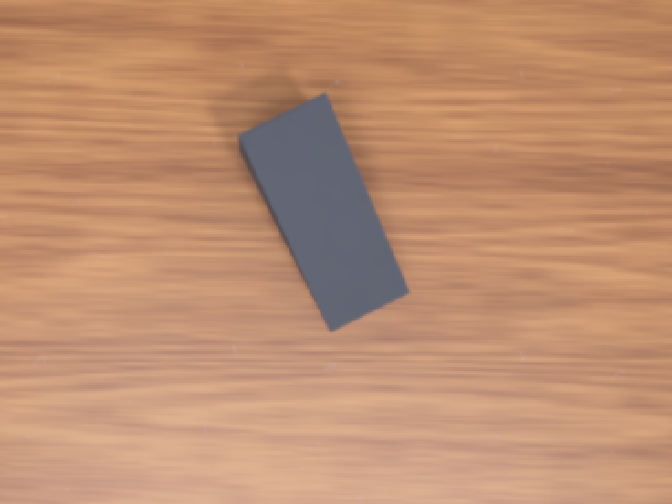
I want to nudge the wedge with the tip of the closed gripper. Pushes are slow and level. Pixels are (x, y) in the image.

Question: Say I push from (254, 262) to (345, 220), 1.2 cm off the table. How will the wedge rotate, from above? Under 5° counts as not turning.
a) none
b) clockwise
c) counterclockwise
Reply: c
